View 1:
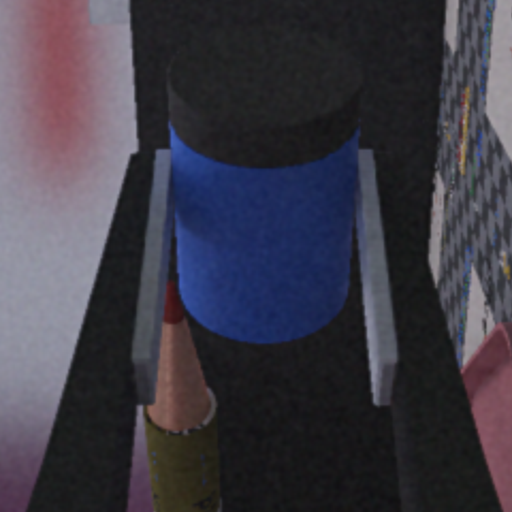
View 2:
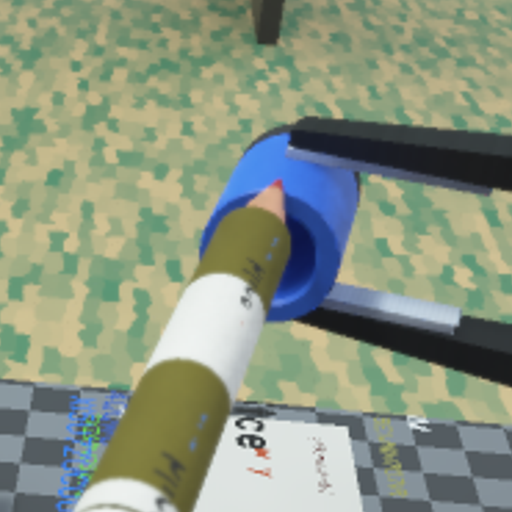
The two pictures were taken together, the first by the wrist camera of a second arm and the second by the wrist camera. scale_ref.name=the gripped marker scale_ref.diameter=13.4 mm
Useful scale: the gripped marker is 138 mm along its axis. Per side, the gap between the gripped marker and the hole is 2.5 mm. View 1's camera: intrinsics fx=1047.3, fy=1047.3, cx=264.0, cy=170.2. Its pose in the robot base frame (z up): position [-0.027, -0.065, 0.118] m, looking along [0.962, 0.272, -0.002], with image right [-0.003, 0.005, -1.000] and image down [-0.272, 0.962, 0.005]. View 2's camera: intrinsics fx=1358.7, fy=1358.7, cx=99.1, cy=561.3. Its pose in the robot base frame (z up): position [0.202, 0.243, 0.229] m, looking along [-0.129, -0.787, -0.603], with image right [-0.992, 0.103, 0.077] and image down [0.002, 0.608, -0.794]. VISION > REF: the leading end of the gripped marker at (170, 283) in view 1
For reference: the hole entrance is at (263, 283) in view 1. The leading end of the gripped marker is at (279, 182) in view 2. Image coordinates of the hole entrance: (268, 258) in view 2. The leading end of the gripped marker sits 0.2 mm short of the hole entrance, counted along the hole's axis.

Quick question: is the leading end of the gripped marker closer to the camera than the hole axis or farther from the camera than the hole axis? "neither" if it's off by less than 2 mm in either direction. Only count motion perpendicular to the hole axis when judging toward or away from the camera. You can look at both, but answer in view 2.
closer
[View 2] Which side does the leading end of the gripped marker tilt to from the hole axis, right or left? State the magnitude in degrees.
0 deg
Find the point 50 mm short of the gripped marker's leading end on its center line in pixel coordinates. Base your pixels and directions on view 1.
(184, 473)
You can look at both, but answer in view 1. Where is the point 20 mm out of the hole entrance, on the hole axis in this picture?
(263, 367)
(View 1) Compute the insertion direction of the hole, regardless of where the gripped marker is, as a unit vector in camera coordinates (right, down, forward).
[0.00, -0.80, -0.59]
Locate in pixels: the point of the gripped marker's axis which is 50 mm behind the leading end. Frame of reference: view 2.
(231, 290)
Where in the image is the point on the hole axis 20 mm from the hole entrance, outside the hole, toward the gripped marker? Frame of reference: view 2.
(251, 300)
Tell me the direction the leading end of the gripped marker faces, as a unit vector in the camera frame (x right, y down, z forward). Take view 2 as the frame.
[0.26, -0.57, 0.78]
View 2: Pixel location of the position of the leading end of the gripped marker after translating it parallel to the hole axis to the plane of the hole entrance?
(279, 182)
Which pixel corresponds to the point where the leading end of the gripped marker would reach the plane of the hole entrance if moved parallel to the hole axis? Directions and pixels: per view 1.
(170, 282)
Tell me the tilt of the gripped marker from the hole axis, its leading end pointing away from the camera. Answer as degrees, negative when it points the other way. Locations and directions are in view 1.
0
